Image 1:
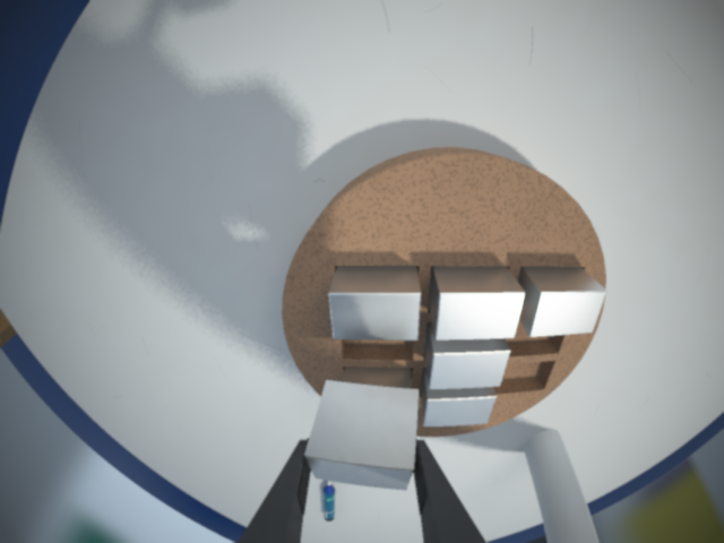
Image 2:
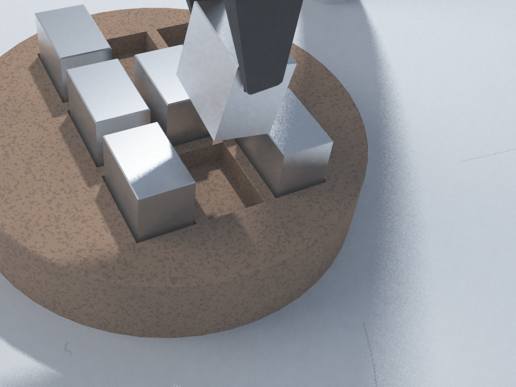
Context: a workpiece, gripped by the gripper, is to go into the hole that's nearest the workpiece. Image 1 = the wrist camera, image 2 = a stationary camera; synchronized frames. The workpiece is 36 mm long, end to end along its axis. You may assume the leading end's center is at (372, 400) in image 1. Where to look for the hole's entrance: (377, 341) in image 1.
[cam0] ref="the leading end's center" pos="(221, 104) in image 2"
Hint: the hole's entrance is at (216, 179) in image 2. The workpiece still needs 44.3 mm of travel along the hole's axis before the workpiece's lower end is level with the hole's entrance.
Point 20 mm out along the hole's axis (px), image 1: (376, 366)
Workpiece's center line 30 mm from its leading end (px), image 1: (361, 461)
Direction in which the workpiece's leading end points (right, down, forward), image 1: [0.15, -0.55, 0.82]
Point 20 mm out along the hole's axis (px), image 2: (219, 146)
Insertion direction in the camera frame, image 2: [-0.11, 0.68, 0.73]
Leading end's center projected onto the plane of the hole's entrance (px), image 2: (214, 181)
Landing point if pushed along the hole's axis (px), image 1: (376, 339)
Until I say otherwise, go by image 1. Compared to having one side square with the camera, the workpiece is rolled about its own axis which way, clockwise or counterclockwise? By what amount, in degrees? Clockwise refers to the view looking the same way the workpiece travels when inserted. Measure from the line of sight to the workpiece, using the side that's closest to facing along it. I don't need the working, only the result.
Counterclockwise, 5 deg
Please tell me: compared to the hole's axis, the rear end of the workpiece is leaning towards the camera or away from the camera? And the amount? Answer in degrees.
Away, 8 deg
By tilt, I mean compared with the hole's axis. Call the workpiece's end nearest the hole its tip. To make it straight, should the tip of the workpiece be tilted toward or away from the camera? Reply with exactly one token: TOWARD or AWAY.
AWAY
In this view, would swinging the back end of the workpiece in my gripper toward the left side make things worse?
Yes
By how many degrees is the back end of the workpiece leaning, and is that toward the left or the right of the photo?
4°, toward the left.
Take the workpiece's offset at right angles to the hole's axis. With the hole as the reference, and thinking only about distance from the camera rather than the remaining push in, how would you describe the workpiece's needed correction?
Further from the camera
